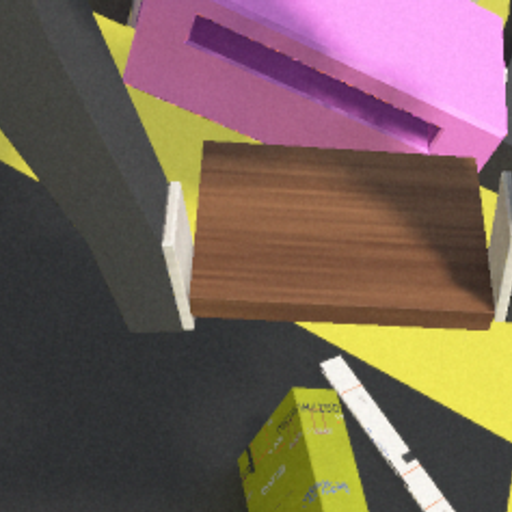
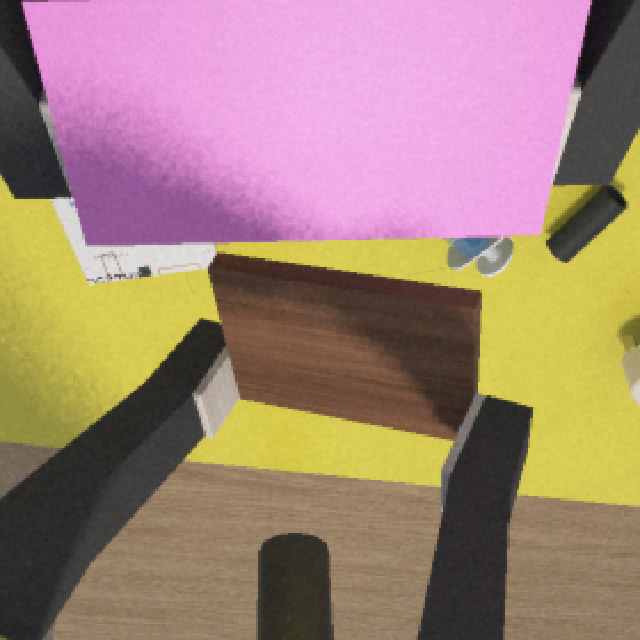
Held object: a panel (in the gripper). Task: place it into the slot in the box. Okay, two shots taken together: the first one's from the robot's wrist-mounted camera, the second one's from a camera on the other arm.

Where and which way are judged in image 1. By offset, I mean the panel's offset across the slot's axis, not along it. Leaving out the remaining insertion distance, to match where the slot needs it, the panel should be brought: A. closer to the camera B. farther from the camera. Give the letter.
A
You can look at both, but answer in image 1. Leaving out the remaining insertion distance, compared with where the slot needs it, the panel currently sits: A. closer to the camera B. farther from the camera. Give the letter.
B
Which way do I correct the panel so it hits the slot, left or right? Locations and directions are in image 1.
left
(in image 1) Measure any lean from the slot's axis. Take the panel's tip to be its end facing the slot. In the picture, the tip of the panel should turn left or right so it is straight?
right
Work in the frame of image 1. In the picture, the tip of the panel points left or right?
left
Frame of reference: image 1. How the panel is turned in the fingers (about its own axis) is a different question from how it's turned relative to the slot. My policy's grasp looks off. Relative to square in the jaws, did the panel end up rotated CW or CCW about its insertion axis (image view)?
CW
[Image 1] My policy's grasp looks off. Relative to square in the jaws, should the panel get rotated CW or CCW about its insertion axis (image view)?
CCW
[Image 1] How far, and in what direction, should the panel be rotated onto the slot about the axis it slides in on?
19.5 degrees clockwise
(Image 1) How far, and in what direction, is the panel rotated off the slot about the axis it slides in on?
19.5 degrees counterclockwise
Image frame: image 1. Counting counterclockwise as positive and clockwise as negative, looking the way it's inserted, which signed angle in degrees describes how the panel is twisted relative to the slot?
19.5°
